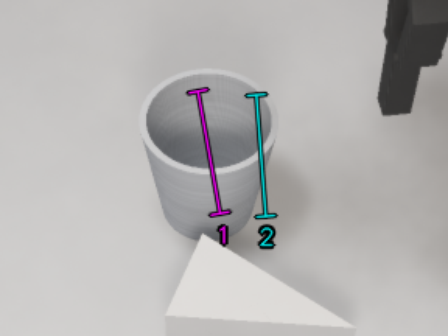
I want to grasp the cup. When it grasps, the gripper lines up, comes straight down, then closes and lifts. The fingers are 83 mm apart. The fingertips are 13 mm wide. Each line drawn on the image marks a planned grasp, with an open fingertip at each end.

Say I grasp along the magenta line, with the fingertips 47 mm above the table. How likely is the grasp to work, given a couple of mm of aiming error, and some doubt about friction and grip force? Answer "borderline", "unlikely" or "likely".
likely
